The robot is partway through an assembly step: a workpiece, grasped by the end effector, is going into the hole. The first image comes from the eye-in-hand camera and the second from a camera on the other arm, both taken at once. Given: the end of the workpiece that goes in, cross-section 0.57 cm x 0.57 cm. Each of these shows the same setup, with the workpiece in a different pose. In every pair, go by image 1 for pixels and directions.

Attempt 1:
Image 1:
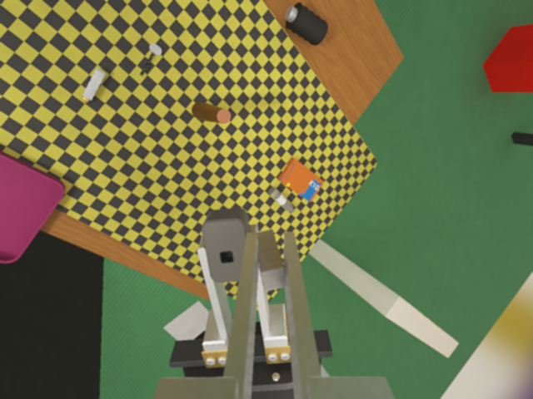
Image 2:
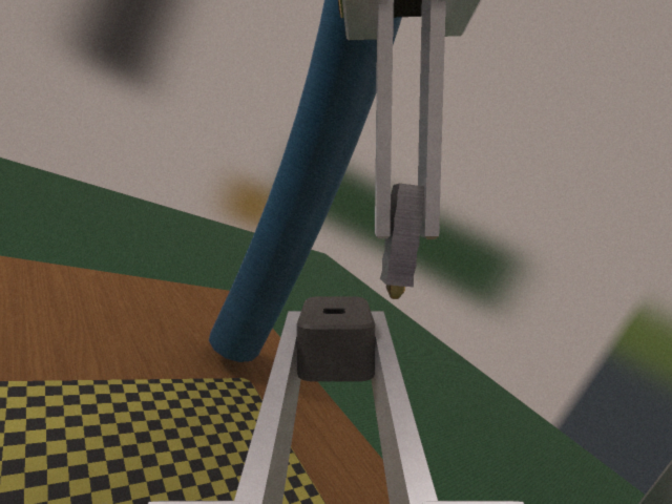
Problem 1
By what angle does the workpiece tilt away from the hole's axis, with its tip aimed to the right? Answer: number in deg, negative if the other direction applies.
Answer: -6

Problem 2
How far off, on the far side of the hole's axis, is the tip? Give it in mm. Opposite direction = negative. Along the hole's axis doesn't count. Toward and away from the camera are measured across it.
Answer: -17

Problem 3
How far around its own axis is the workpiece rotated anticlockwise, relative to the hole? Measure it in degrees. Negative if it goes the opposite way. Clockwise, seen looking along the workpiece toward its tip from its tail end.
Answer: 6
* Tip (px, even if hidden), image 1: (264, 234)
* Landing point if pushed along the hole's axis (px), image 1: (264, 233)
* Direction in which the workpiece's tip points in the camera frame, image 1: [-0.10, -0.32, 0.94]
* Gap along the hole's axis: 1 mm

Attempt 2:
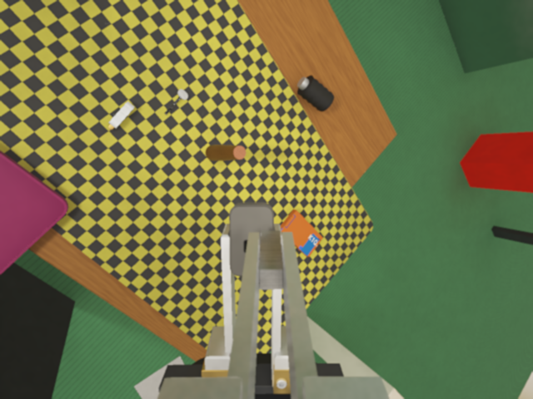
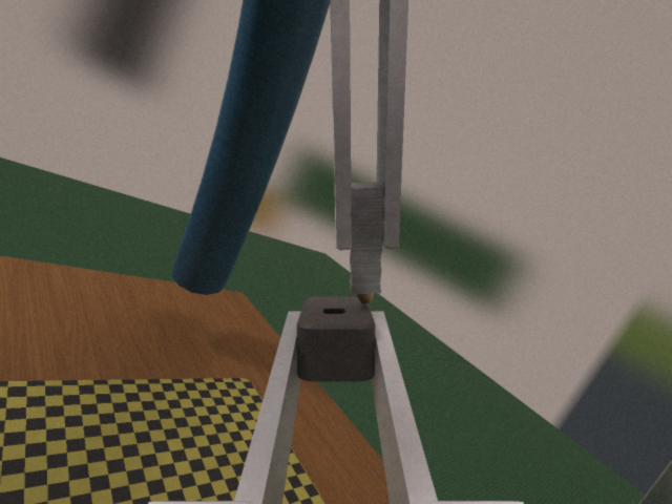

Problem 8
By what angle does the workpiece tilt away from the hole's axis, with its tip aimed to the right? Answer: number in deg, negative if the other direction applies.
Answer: 1

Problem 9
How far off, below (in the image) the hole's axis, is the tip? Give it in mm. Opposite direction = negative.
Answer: -6

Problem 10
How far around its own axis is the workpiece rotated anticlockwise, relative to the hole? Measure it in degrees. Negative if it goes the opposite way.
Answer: 1
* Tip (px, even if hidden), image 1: (270, 234)
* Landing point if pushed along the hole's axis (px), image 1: (270, 234)
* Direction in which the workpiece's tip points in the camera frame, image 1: [0.01, -0.32, 0.95]
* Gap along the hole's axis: 1 mm

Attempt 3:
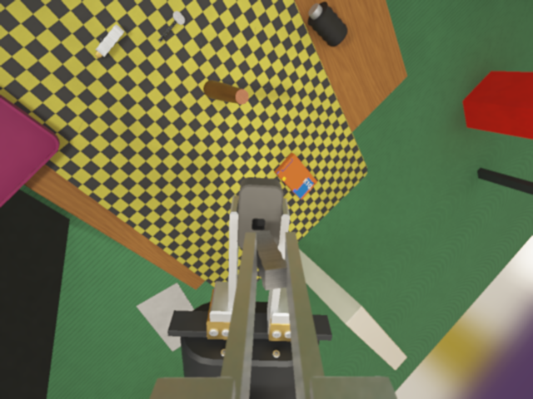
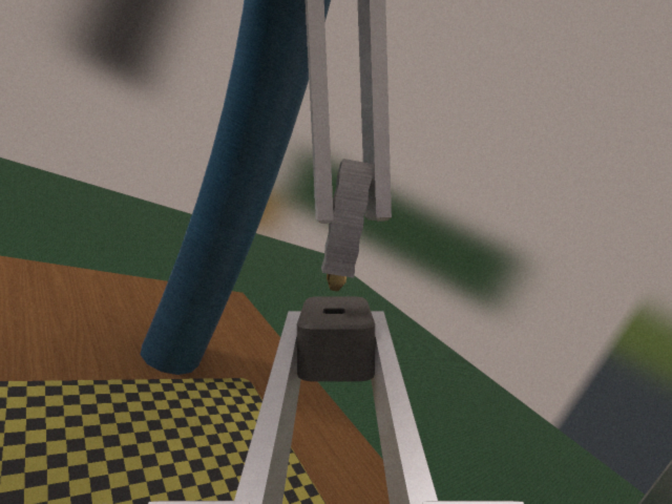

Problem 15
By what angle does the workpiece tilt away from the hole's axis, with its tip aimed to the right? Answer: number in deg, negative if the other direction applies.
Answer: -10

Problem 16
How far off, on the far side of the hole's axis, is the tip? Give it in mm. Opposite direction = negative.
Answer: 3

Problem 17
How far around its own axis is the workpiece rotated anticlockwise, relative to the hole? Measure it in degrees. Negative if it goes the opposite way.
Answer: 5
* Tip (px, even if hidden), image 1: (258, 235)
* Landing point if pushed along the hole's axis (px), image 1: (258, 229)
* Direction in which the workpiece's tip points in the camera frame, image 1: [-0.21, -0.31, 0.93]
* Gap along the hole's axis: 7 mm

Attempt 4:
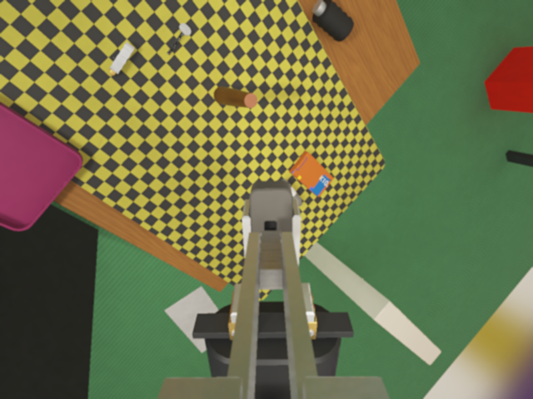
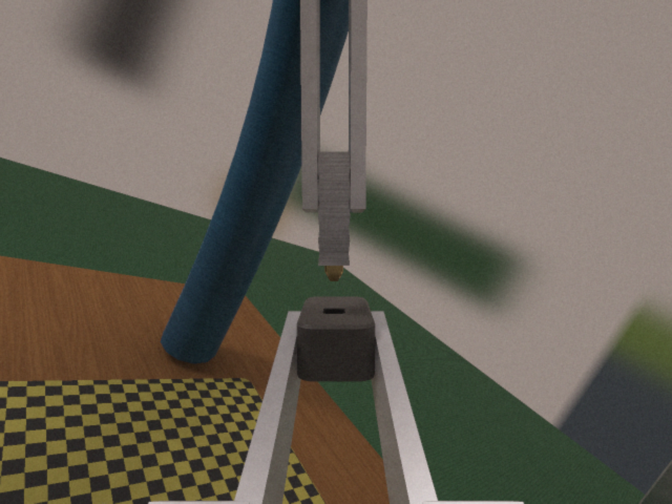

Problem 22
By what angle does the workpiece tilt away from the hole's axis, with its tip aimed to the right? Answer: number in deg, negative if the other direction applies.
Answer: 0

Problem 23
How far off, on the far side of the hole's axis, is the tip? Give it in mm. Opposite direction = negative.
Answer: 0

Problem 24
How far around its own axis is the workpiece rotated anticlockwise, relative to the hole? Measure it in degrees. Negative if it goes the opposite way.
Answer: 0
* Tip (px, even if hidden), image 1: (270, 234)
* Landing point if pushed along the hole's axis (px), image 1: (270, 226)
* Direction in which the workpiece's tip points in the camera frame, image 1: [0.01, -0.32, 0.95]
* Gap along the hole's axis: 10 mm
